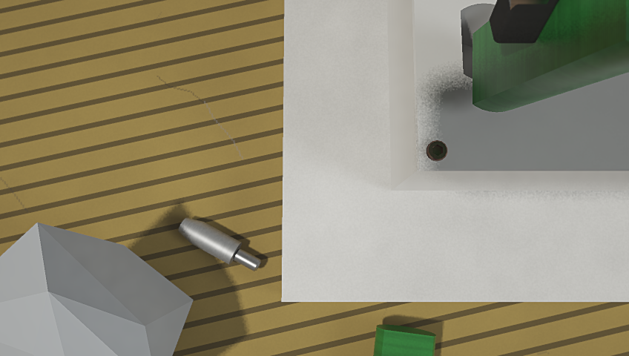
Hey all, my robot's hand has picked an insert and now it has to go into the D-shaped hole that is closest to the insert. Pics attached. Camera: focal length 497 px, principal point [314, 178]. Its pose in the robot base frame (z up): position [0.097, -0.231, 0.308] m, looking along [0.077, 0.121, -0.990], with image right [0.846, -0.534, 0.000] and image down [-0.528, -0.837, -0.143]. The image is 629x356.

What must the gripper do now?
Swing the insert's rear end 2° left and 8° up in the image, pivoting on its tip. Move the insert 1.3 mm right and 12.3 mm up in the image. Then push it straight in.
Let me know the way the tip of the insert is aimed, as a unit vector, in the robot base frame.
[0.04, 0.14, -0.99]
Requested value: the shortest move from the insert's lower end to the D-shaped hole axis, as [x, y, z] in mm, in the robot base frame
[7.7, 9.7, 0.0]
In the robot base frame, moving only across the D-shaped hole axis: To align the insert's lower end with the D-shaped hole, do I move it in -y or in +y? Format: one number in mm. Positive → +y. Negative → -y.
9.7
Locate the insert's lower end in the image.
[496, 69]
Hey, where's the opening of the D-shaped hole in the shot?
[486, 41]
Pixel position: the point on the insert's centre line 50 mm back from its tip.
[618, 3]
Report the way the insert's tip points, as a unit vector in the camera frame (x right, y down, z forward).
[-0.04, 0.00, 1.00]
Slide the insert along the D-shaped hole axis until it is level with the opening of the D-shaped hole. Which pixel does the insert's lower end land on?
[483, 82]
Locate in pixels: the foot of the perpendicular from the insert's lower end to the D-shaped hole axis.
[499, 25]
